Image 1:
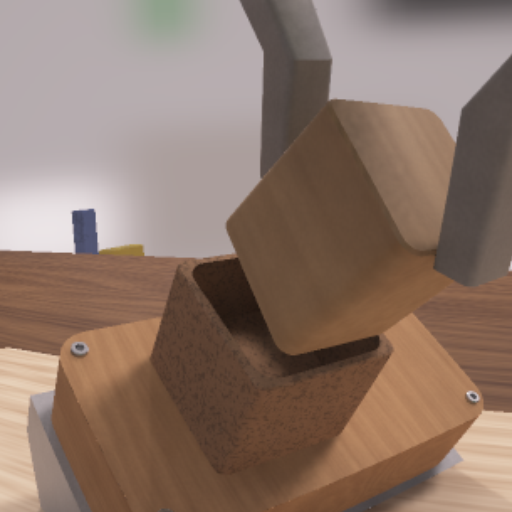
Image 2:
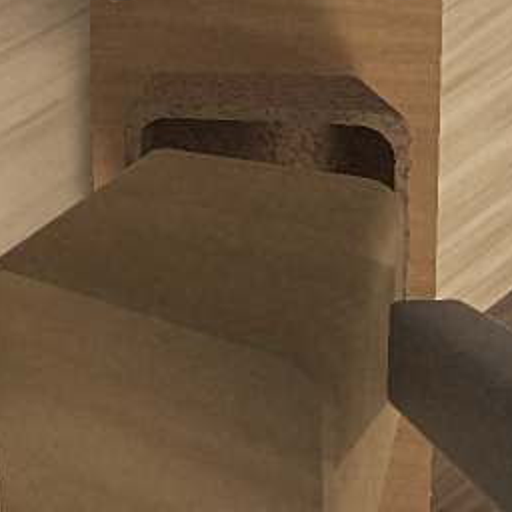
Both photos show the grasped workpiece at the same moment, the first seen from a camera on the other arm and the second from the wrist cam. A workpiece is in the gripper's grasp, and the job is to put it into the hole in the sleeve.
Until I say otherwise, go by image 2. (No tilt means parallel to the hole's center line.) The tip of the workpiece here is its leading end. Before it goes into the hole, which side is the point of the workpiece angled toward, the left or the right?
It's angled toward the right.
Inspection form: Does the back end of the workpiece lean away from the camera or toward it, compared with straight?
The back end leans 2° away from the camera.
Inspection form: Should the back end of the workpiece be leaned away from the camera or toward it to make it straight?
The back end should be leaned 2° toward the camera.
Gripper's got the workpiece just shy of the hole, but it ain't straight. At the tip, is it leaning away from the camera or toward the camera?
Toward
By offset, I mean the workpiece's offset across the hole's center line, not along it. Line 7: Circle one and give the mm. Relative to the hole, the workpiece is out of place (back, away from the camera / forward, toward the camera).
Back, away from the camera, 2.0 mm
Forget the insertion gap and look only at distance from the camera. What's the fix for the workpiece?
Move it toward the camera.
